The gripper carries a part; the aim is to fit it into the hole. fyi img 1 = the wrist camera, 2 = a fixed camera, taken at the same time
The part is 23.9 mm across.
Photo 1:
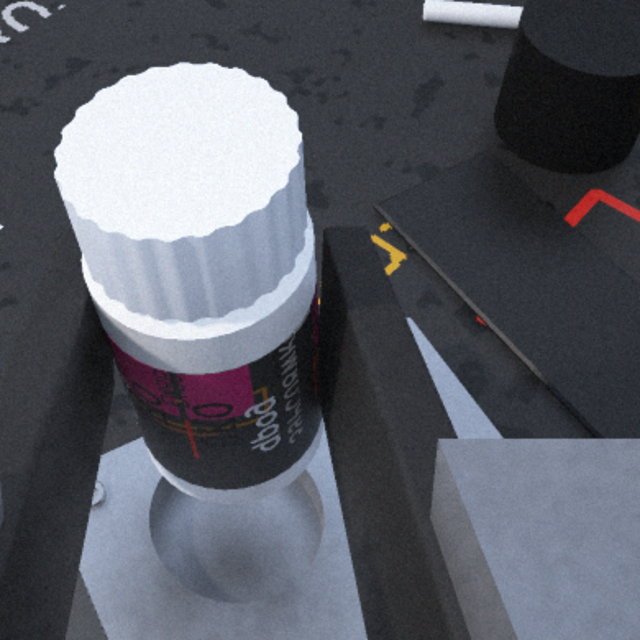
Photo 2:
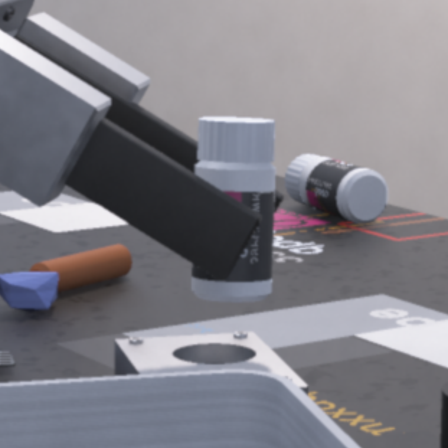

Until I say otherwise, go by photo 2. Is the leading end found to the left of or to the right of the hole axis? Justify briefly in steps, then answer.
Leading end at (231,297), hole at (214,353)
Gap along the axis ≈ 17.5 mm
Pushed straight in, it lands at (230,354)
Its miss has a component of 16.3 px to the right
Scale that way ≈ 3.35 px/mm
Offset = 16.3 / 3.35 = 4.9 mm
=> right

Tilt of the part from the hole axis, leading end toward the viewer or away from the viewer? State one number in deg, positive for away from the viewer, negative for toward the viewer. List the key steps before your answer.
If it were straight, the part would be seen about 77° from end-on
It's seen about 82° from end-on
Its top leans 82 - 77 = 5° away from the viewer, so its leading end points toward the viewer
=> -5

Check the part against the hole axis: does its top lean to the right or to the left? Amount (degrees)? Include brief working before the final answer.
Leading end at (231,297)
50 mm back along its center line: (236,130)
If it were straight, that would be at (233,131)
The difference has a component of 3.6 px to the right
At about 3.4 px/mm, that's 3.6 / 3.4 = 1.1 mm
Its top leans asin(1.1 / 50) = 1° that way, so its leading end points to the left
=> 1 deg right

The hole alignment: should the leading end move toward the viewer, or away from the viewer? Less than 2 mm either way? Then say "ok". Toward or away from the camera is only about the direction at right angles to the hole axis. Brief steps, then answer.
Photo 2: leading end at (231,297), hole at (214,353)
Photo 1: leading end at (234,425), hole at (236,514)
Let g be the gap along the axis, d the offset away from photo 2's camera, and s the offset to the right in photo 2
s ≈ 4.9 mm
In photo 2 it looks 16.7 mm out along the axis: 0.97 g + 0.25 d = 16.7
In photo 1 it looks 0.0 mm across the axis (right is positive): -0.97 d - 0.23 s = 0.0
Solving: g = 17.5 mm, d = -1.2 mm
=> ok
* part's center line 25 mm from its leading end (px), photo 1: (212,320)
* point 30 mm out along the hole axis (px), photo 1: (234,412)
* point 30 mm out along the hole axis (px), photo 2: (215,255)
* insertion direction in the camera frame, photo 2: [-0.03, 0.99, 0.16]
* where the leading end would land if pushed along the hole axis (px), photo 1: (235,482)

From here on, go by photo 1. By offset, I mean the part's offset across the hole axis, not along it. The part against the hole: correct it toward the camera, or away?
toward the camera

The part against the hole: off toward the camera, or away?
away
